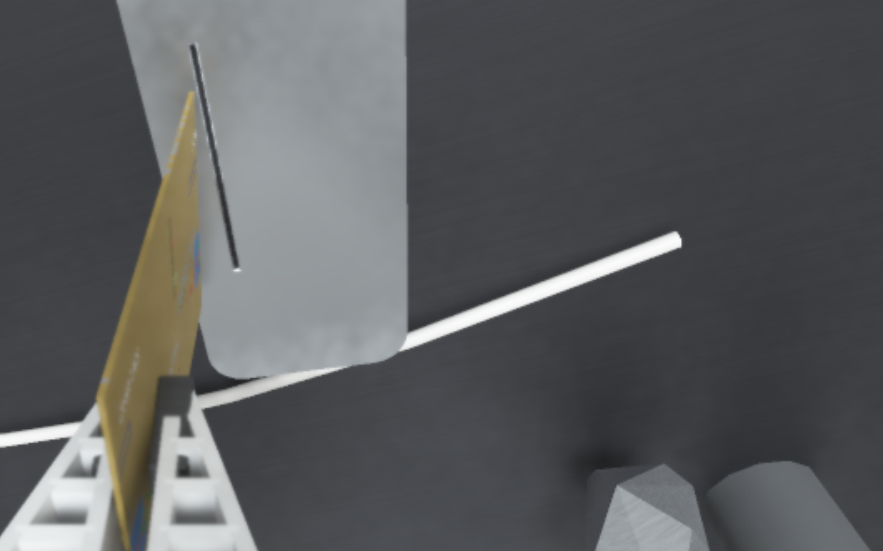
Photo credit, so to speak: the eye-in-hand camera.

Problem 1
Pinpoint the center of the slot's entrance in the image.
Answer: (217, 170)
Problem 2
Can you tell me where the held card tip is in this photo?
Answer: (196, 210)
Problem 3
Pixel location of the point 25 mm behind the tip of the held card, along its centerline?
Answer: (181, 276)
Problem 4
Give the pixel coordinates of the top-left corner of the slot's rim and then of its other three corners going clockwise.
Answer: (190, 50), (196, 49), (238, 266), (233, 266)
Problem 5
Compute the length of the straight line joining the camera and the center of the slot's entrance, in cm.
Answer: 17.0 cm
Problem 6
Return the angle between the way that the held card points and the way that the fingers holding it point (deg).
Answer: 5
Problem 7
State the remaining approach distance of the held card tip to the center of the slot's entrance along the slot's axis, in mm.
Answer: 4.5 mm
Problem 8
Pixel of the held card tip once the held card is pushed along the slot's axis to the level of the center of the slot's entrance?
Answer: (197, 199)
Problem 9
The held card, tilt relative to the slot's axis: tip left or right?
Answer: right
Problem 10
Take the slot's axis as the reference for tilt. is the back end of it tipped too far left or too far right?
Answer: left
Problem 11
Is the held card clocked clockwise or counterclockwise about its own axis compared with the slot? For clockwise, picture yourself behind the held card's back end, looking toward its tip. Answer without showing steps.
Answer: clockwise
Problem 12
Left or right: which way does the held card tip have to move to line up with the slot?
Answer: right
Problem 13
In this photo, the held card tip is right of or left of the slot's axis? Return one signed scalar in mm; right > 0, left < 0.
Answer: -4.2
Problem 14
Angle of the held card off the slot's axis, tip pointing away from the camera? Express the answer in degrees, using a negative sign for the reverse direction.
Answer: -1
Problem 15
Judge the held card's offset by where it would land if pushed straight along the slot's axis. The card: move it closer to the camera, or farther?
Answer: Closer
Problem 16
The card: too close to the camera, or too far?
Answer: Too far
